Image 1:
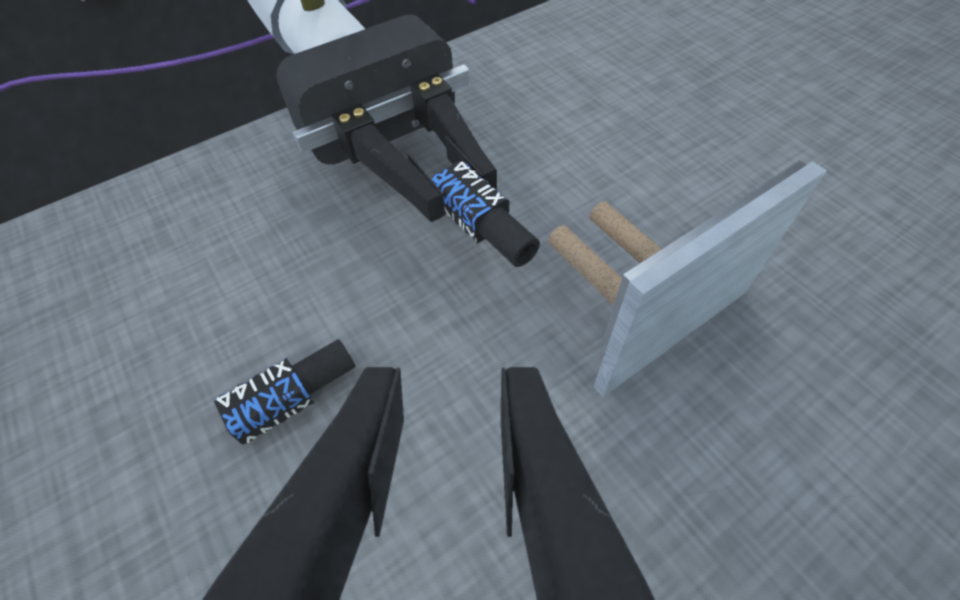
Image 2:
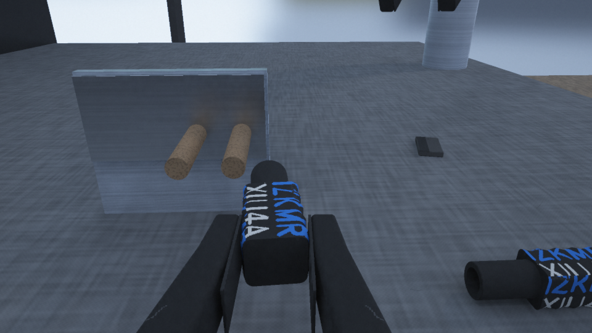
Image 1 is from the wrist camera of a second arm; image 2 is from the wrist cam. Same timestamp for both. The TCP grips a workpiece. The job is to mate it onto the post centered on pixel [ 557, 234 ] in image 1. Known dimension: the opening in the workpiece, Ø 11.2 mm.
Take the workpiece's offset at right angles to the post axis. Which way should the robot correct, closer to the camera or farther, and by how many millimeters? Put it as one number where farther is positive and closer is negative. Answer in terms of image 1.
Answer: +4.7 mm
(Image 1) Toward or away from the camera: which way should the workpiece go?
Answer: Away from the camera
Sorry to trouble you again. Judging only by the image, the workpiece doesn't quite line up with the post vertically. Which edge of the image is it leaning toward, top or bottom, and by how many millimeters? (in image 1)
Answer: Bottom, 15.4 mm
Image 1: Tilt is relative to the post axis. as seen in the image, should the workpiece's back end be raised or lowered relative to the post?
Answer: it should be raised.
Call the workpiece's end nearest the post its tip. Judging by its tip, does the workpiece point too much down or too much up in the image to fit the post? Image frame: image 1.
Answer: up
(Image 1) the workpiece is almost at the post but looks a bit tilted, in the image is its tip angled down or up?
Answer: its tip is angled up.
